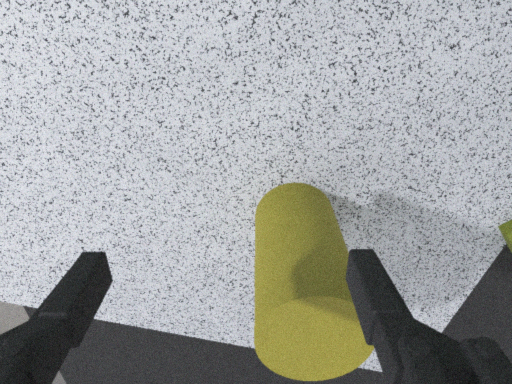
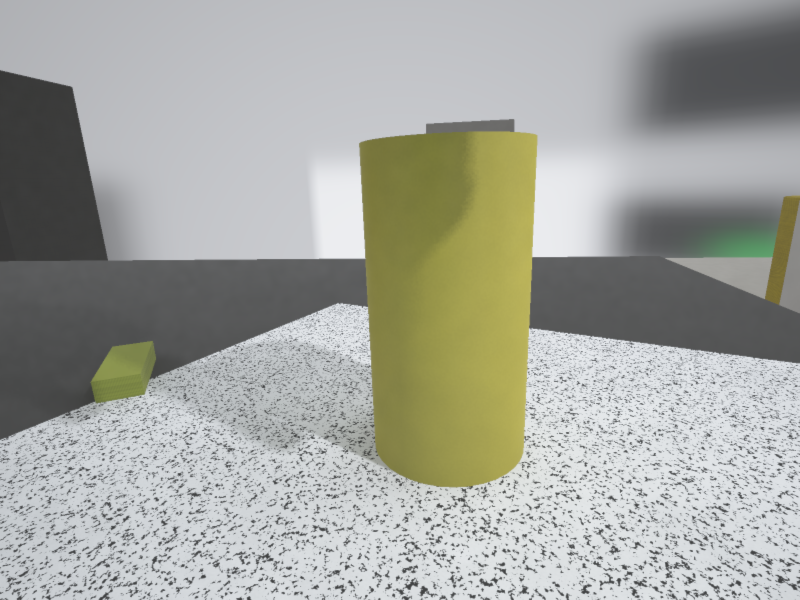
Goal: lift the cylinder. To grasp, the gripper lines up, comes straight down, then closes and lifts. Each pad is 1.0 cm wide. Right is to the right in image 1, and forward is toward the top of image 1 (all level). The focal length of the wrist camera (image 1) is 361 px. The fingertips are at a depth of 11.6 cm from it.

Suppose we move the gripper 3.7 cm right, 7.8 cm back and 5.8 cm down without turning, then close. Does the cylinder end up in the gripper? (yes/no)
yes
